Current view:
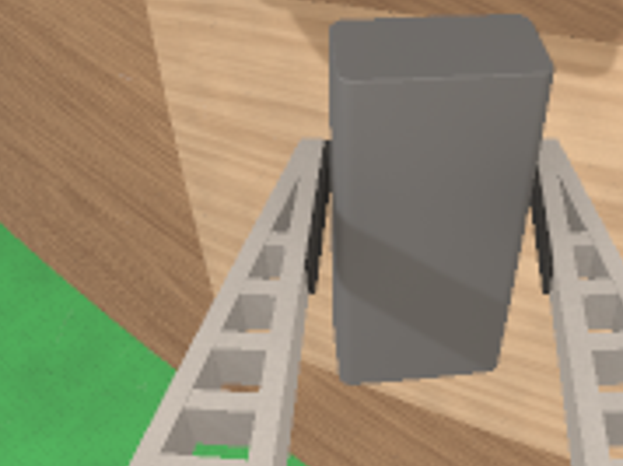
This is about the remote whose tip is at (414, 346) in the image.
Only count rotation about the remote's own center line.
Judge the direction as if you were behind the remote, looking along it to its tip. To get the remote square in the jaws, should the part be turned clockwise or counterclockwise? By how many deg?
clockwise, 9°

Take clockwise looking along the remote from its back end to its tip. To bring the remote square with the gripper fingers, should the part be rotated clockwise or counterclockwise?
clockwise

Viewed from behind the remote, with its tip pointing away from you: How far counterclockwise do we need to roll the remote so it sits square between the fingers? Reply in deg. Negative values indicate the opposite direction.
-9

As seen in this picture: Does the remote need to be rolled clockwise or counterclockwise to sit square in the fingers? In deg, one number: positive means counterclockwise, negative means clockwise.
-9
